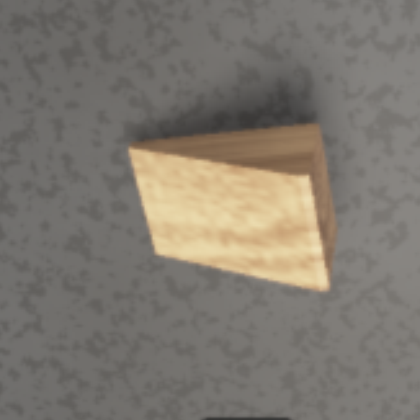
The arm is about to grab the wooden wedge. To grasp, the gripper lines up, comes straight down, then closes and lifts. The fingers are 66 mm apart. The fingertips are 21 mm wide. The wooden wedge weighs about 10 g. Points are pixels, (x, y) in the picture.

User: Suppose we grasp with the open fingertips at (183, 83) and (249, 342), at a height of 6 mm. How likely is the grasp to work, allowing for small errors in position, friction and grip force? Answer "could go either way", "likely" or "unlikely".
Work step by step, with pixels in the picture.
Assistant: Way in: clear.
The fingers overlap it by 13 mm from their tips.
Width at the pads: 27 mm
Once gripped, the pads press on it head-on.
Weight: about 10 g
Center of mass: (255, 203), 9 mm horizontally from the middle of where it's gripped
The pads can hold that.
Answer: likely
